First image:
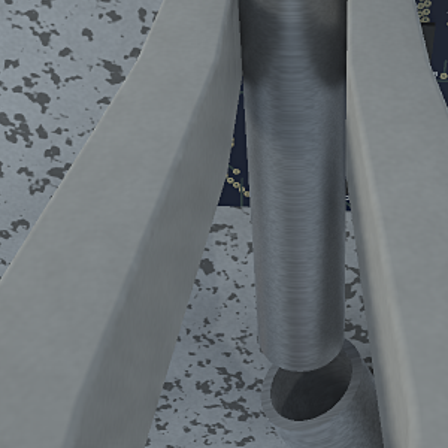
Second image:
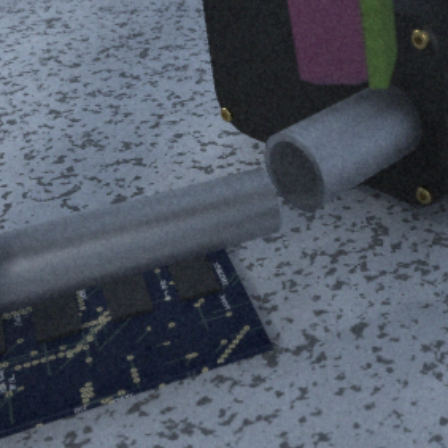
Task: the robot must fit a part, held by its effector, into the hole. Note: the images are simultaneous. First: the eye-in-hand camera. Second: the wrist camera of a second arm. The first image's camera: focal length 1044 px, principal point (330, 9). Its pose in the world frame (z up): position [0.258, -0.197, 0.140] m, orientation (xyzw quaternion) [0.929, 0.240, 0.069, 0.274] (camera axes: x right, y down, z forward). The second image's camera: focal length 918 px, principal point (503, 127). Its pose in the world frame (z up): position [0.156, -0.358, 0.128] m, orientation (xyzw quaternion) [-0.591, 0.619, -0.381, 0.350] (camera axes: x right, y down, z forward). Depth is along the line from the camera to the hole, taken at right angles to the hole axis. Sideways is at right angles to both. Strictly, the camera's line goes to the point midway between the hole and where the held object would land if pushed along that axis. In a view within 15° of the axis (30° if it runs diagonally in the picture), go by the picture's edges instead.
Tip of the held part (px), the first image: (301, 335)
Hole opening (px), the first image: (310, 380)
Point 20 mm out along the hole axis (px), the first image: (260, 303)
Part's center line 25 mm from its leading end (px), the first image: (298, 226)
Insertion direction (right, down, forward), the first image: [0.39, 0.78, 0.50]
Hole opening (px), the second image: (293, 172)
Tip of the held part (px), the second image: (268, 200)
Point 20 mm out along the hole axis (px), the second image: (217, 214)
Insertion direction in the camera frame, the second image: [0.57, -0.37, 0.73]
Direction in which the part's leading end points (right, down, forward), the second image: [0.85, -0.22, 0.49]
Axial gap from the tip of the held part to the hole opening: 6.6 mm
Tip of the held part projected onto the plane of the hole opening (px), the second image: (291, 187)
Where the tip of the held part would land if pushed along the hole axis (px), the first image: (317, 359)

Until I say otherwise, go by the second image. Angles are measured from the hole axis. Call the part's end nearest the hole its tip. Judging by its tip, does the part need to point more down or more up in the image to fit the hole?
up

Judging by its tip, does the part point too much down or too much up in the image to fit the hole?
down

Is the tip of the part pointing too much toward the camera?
Yes

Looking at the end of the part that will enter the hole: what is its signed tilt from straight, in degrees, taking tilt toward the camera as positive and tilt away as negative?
18°

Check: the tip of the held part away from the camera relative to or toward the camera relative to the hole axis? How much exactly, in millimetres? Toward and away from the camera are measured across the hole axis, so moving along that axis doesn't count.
3.2 mm away

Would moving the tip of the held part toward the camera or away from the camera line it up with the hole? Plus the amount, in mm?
3.2 mm toward

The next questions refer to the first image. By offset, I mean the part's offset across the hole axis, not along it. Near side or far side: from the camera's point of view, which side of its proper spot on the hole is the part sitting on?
Far side

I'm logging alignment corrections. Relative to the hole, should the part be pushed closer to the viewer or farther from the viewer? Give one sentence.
It should be pushed closer to the viewer.

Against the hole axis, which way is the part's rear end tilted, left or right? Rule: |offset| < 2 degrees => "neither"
Right

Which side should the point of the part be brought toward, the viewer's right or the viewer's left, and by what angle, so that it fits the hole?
The viewer's right, 20°
